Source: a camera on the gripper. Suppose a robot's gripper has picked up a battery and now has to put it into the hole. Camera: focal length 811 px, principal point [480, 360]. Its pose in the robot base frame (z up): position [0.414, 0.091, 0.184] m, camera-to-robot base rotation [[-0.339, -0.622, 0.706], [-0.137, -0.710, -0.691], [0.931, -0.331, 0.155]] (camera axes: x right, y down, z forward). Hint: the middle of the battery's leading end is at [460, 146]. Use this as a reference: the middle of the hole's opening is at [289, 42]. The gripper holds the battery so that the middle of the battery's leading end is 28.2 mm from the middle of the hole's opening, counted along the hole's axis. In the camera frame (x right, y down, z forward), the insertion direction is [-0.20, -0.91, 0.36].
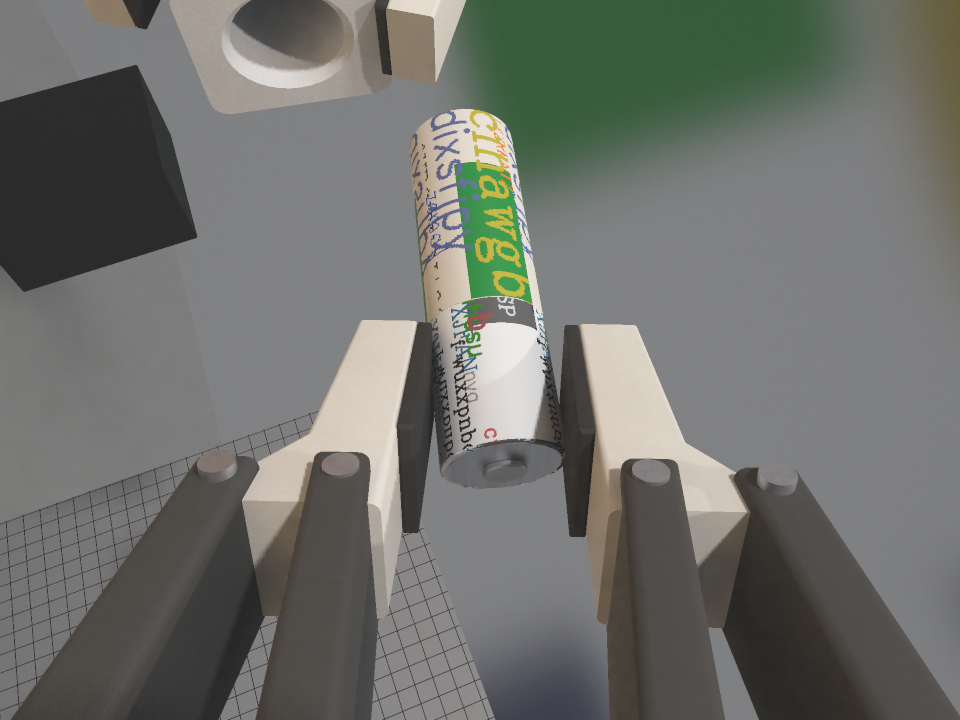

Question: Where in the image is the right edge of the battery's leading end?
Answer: [511, 140]
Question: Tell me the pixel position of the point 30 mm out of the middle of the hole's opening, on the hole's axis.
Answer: [307, 162]
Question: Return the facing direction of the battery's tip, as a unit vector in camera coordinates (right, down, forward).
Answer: [-0.11, -0.87, 0.48]
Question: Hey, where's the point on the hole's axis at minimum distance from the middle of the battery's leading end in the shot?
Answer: [306, 154]
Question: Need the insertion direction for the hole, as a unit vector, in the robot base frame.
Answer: [0.89, 0.42, 0.17]
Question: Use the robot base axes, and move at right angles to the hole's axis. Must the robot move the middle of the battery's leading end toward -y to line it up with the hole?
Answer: no
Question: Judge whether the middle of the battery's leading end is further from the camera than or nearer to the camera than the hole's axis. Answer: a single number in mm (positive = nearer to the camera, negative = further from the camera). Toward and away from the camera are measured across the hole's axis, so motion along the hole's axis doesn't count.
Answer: -6.3
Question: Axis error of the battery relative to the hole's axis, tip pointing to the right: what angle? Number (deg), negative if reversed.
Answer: 5
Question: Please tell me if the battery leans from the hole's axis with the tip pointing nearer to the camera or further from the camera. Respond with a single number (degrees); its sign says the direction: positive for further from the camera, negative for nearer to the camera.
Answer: 7
